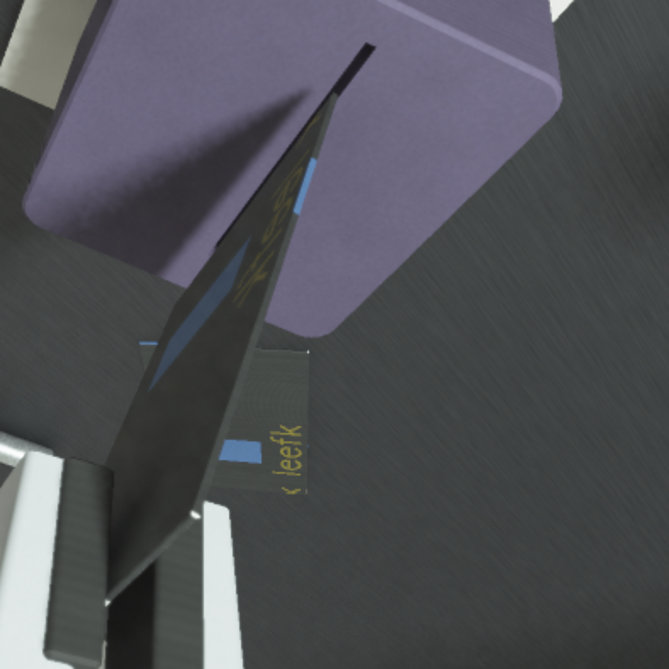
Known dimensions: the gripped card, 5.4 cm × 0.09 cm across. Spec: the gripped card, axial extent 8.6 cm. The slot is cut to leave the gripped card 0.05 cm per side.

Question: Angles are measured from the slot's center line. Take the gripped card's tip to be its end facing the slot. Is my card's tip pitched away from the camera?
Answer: Yes.

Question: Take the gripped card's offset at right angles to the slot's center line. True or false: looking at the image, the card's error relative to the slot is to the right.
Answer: False

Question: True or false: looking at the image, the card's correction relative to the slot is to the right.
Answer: True

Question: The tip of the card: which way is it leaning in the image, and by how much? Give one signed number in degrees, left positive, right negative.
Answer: -7°

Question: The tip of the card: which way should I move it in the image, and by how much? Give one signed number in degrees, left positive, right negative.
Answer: 7°

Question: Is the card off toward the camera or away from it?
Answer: away

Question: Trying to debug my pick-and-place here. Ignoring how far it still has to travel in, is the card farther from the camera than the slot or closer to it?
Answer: Farther

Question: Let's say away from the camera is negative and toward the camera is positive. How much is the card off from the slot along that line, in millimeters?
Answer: -3.7 mm
